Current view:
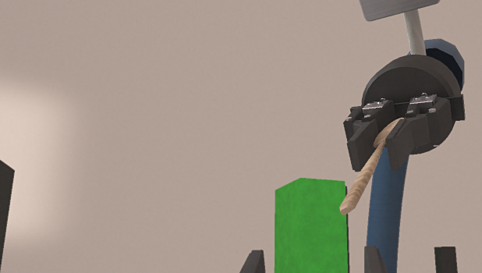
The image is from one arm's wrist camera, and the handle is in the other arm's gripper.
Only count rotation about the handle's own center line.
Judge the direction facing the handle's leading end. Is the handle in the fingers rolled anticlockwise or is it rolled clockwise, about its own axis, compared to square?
Anticlockwise
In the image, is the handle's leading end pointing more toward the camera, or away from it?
Toward
